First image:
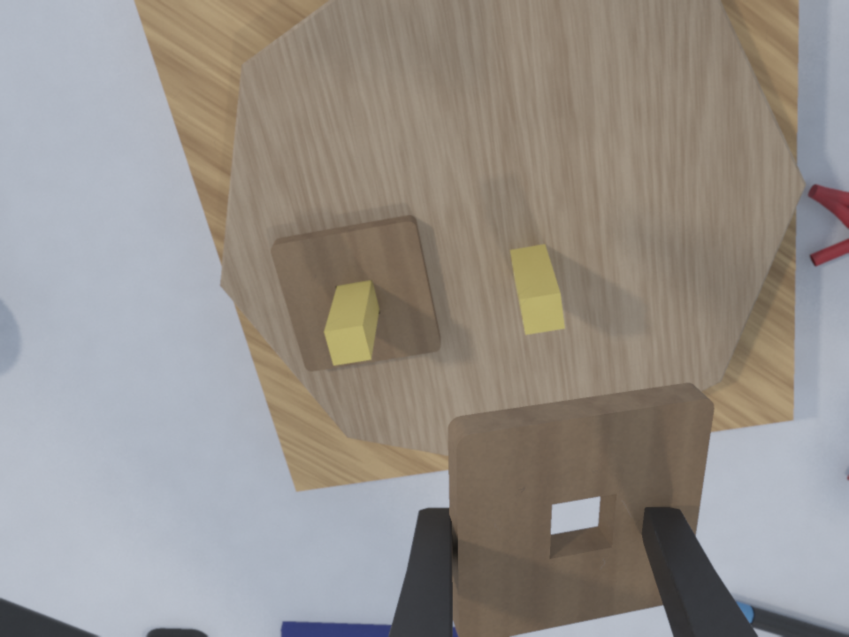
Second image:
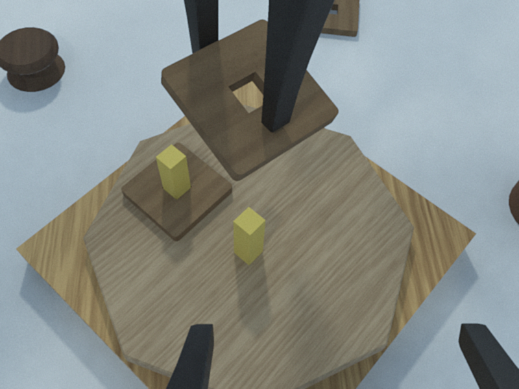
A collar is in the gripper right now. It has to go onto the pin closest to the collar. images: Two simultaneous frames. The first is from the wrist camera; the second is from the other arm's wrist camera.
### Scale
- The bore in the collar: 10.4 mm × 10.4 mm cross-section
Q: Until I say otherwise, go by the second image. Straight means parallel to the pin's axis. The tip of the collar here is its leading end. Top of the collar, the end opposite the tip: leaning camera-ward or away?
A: Camera-ward
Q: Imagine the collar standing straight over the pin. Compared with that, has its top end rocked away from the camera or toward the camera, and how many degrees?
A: Toward the camera, 10 degrees.
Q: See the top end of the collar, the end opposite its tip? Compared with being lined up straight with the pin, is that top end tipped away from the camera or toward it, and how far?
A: Toward the camera, 10 degrees.
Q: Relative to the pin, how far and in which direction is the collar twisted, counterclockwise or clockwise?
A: It's twisted 10° clockwise.
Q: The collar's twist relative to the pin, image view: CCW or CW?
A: CW
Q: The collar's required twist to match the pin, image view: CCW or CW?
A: CCW
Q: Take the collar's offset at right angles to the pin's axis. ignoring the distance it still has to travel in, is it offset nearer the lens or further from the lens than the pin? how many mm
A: further from the lens, 3.7 mm
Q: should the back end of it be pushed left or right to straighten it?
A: left
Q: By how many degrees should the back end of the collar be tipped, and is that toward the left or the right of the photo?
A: 10°, toward the left.
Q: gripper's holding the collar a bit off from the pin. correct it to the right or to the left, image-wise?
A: to the right
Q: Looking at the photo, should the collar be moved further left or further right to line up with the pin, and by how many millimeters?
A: Further right, 1.3 mm
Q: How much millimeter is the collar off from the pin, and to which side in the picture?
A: 1.3 mm to the left
